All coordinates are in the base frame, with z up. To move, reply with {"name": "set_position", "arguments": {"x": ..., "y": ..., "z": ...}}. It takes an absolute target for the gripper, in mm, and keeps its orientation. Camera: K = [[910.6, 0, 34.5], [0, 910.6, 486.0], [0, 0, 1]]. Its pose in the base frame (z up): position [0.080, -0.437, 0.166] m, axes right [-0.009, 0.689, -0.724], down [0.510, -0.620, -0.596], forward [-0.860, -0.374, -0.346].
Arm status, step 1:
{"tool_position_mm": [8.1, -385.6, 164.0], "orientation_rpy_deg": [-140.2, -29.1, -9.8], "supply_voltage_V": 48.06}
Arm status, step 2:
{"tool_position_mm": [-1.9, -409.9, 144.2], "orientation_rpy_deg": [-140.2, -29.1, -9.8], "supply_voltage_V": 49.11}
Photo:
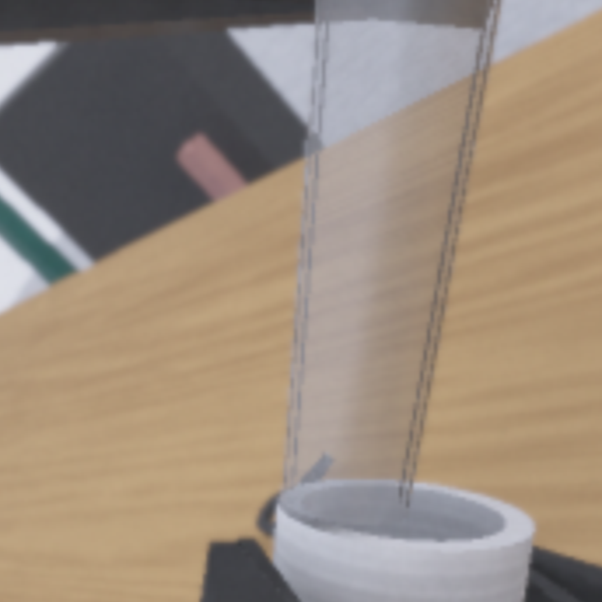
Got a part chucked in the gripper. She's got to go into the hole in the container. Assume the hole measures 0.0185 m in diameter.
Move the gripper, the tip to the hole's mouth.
{"name": "set_position", "arguments": {"x": -2.9, "y": -406.8, "z": 138.9}}

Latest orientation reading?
[-140.2, -29.1, -9.8]

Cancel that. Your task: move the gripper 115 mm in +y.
{"name": "set_position", "arguments": {"x": -1.9, "y": -294.9, "z": 144.2}}
